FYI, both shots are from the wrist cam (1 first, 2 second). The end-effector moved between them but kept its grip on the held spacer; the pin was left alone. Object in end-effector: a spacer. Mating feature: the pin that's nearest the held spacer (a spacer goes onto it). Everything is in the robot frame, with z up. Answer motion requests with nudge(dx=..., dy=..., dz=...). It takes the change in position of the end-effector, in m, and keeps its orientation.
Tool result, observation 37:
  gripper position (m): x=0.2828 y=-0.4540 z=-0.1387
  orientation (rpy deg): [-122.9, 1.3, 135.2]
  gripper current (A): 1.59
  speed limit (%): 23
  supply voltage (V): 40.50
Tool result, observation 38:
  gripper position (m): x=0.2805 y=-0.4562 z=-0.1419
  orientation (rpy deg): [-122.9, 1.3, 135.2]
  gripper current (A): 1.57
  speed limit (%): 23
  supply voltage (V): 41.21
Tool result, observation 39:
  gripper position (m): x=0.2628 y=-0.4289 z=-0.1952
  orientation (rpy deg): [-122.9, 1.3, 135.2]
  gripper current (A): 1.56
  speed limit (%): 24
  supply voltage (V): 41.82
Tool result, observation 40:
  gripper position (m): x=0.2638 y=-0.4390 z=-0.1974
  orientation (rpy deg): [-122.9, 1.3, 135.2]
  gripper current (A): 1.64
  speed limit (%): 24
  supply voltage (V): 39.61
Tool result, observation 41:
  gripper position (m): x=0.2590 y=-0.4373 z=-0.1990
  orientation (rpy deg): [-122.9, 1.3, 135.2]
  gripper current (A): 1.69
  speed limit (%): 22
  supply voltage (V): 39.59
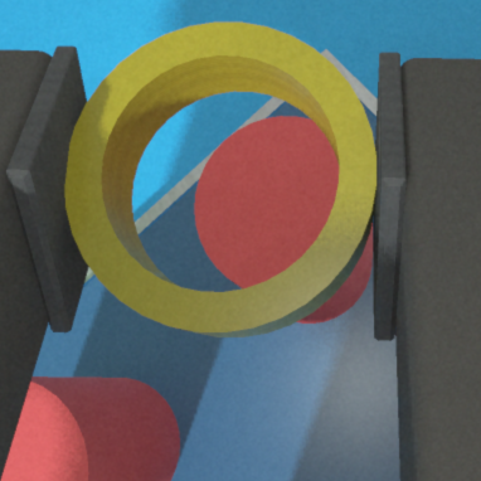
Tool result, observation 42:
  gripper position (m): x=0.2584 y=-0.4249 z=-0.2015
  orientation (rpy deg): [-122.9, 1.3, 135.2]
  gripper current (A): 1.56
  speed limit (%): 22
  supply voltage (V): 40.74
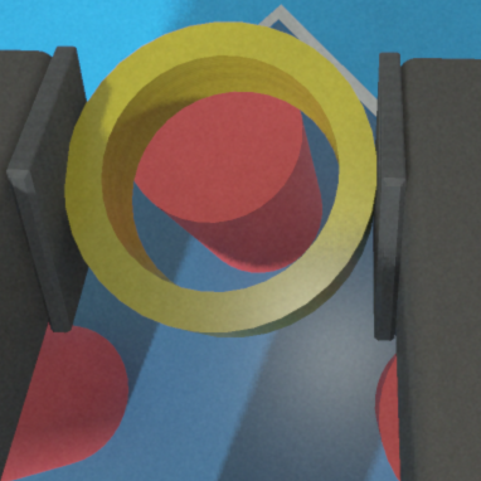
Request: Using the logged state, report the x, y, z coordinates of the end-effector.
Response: x=0.2584 y=-0.4249 z=-0.2015
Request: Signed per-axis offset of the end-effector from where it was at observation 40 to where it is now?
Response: x=-0.0054 y=0.0141 z=-0.0041
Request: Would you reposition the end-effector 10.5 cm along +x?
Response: nudge(dx=0.1050, dy=0.0000, dz=0.0000)
